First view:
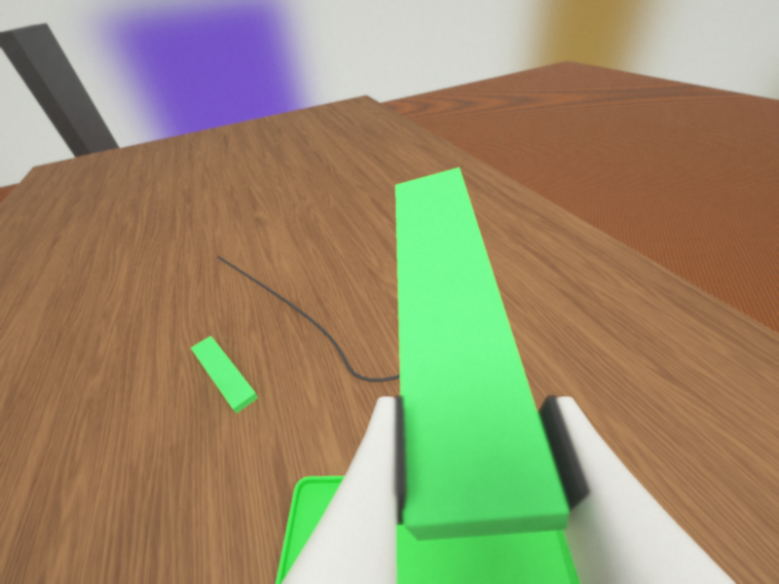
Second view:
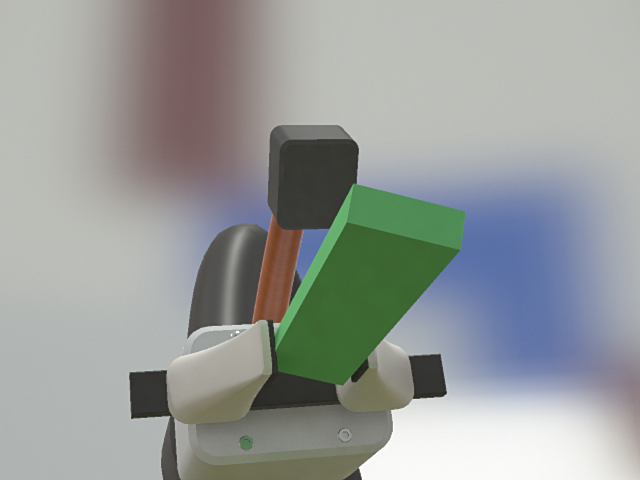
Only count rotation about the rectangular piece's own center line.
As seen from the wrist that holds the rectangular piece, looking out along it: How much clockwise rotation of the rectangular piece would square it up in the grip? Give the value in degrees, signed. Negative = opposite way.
17
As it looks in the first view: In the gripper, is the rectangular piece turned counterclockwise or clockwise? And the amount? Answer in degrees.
17° counterclockwise
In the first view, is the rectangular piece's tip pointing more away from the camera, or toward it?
away
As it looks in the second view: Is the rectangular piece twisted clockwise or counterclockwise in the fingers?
clockwise
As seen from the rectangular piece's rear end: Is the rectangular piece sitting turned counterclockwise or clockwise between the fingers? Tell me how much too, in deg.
17° counterclockwise
